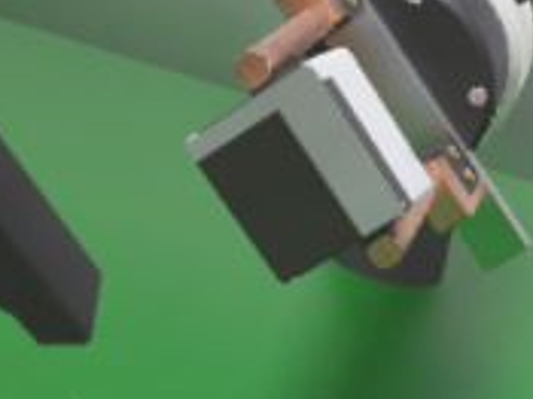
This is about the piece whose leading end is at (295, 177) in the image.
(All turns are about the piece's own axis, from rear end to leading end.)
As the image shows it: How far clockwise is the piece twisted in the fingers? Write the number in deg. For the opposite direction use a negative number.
0

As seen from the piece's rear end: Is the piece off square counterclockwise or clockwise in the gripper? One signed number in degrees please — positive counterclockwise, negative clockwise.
0
